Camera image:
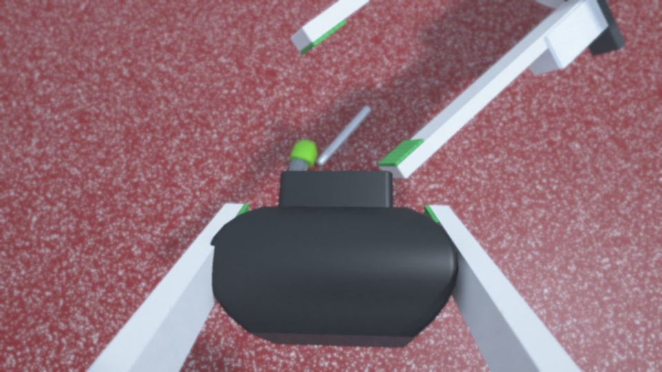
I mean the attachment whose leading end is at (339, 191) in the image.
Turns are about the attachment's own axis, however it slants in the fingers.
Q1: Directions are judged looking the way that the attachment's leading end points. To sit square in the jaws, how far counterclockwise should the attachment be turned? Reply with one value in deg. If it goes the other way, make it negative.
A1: -4

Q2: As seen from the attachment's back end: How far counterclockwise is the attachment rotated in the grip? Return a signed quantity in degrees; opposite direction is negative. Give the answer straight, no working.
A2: +4

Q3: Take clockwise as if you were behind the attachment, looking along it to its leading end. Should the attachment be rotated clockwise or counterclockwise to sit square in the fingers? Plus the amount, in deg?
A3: 4° clockwise
